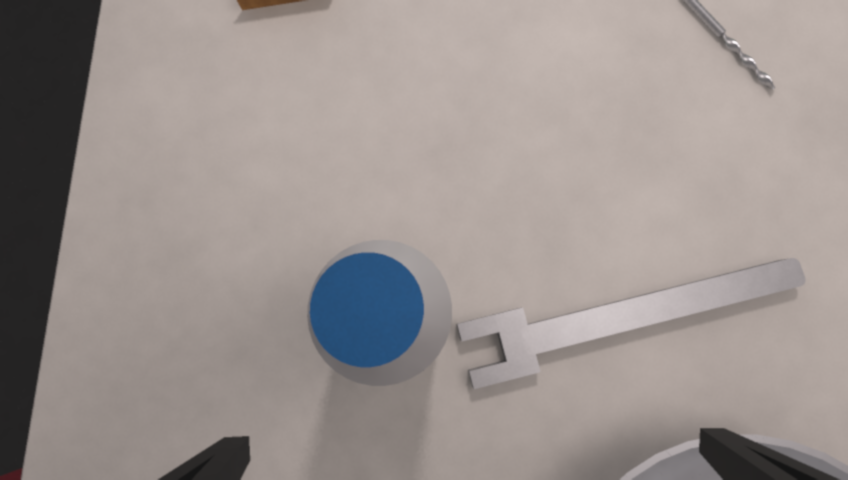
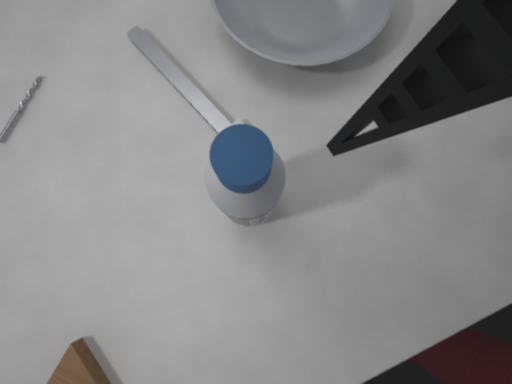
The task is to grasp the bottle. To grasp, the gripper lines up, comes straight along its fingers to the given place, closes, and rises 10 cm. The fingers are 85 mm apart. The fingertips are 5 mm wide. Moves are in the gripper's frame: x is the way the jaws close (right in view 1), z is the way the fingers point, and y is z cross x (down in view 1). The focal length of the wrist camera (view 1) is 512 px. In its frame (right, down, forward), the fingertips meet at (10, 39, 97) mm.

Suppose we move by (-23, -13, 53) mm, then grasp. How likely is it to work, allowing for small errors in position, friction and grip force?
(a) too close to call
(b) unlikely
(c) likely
c

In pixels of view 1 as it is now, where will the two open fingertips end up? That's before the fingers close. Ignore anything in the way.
(228, 310) and (523, 306)

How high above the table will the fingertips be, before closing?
111 mm

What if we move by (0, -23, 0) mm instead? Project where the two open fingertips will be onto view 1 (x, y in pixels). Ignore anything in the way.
(243, 330) and (704, 322)

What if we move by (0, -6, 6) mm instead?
(258, 403) and (684, 396)

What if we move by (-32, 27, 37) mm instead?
(179, 474) and (500, 468)

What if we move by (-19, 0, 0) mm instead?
(147, 450) and (598, 442)
